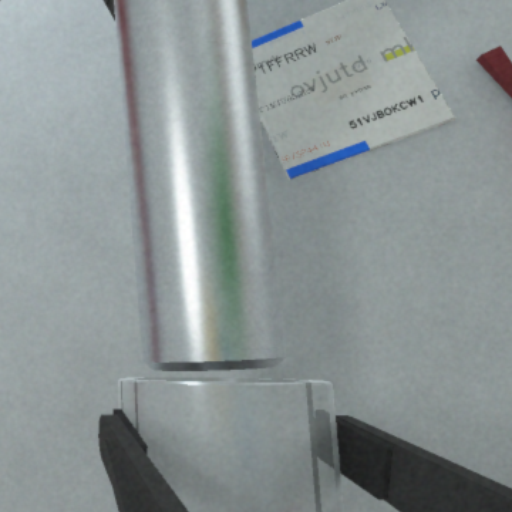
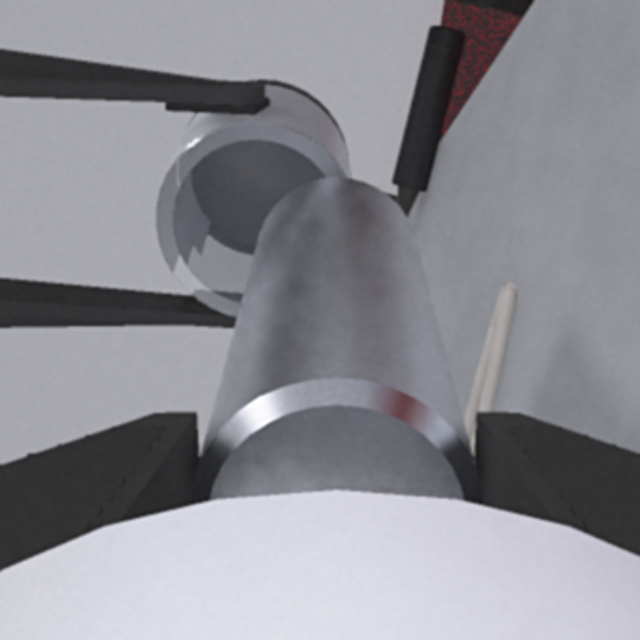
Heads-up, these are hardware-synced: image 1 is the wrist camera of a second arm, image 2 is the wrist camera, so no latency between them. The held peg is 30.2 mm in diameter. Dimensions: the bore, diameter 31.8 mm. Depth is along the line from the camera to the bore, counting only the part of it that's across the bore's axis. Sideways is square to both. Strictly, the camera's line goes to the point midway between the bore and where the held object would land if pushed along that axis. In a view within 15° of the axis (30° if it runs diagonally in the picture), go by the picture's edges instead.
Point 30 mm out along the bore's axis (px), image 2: (250, 277)
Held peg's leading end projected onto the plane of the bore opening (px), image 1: (211, 377)
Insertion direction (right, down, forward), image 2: [-0.03, -0.47, 0.88]
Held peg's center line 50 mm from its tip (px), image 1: (191, 158)
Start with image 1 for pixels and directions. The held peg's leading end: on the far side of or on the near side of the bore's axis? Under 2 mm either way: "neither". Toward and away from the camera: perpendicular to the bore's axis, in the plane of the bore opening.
Far side
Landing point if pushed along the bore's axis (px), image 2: (336, 252)
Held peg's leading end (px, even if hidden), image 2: (336, 255)
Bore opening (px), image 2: (257, 225)
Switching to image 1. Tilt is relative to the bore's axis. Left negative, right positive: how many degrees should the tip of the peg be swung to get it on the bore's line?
-2°
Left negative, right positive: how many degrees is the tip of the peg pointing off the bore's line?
2°
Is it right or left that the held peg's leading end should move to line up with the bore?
Right
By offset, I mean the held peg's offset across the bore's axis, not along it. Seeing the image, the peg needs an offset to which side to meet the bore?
The right
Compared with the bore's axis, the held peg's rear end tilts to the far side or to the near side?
Near side
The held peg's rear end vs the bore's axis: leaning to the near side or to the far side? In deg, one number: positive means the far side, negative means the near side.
-3
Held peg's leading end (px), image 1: (211, 367)
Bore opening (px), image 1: (216, 379)
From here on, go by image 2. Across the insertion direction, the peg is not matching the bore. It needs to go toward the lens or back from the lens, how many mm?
Toward the lens, 5 mm.
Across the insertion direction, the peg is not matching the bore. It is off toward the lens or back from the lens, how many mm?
Back from the lens, 5 mm.
